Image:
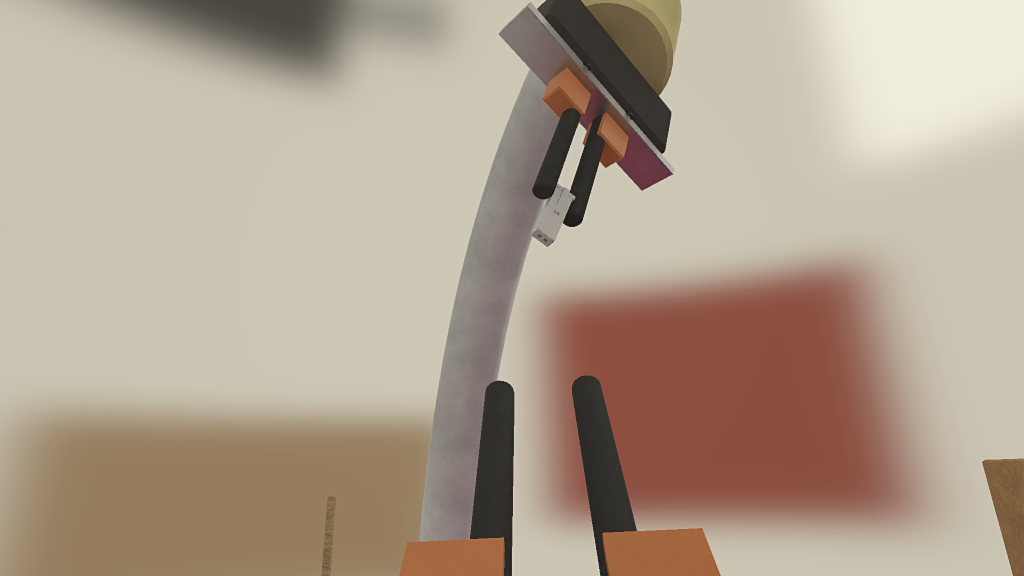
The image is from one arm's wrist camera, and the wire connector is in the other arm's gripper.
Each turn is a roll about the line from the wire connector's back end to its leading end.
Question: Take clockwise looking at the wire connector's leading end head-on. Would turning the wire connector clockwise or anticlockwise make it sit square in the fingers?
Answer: clockwise
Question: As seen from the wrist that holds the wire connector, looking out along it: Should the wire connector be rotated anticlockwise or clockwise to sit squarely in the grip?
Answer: anticlockwise
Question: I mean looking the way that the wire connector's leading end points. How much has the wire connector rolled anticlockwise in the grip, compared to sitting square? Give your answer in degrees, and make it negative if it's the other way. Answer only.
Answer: -11.7
